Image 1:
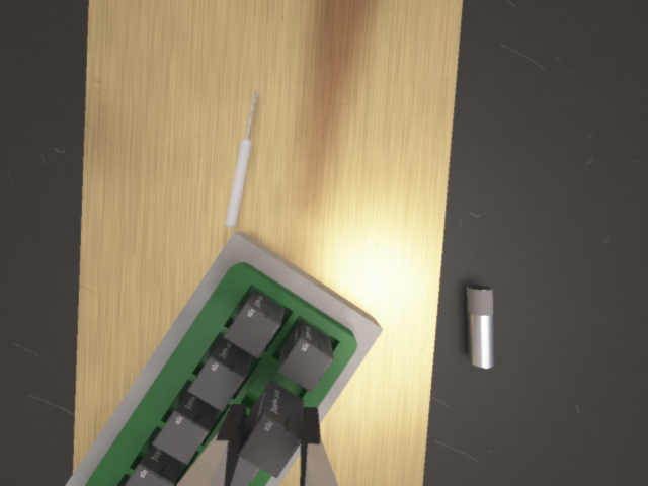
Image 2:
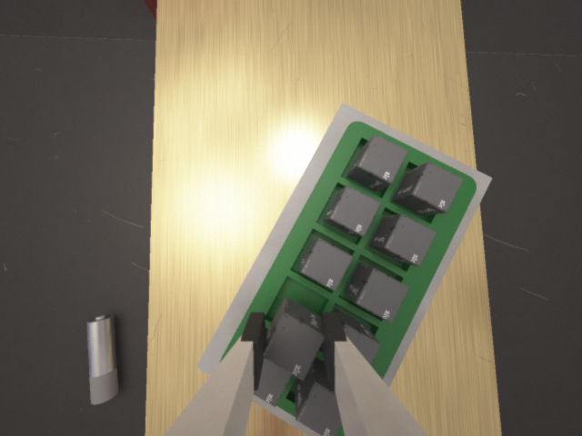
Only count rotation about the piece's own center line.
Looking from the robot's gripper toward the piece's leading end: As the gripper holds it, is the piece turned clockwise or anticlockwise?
Clockwise

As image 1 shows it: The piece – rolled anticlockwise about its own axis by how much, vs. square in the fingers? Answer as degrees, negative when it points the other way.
-29.5

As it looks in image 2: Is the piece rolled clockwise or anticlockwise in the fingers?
Clockwise
